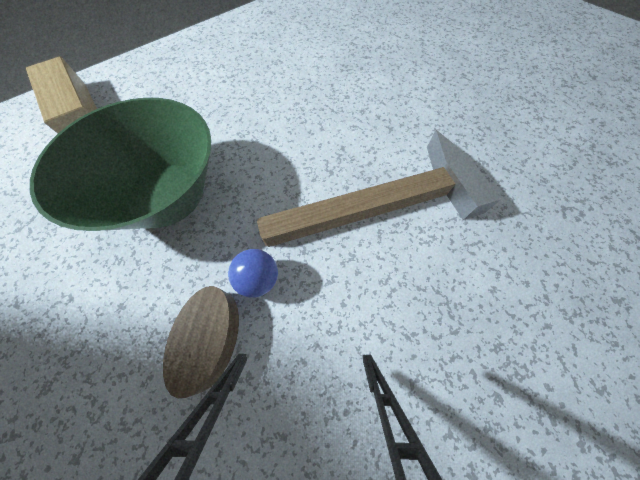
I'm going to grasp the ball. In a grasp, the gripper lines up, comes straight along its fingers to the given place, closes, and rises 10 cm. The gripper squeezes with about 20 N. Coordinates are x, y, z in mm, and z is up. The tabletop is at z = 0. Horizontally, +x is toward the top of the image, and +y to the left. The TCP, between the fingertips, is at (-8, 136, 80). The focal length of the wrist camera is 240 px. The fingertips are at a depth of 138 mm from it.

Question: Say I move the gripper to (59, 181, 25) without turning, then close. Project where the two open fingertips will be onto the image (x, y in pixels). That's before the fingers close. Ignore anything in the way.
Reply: (223, 272) and (297, 272)

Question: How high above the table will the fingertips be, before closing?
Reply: 25 mm

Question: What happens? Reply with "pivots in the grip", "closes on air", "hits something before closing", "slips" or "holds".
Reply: holds

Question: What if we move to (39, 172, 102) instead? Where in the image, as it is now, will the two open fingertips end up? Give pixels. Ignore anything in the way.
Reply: (184, 267) and (300, 268)

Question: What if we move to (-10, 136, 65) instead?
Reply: (253, 359) and (359, 360)
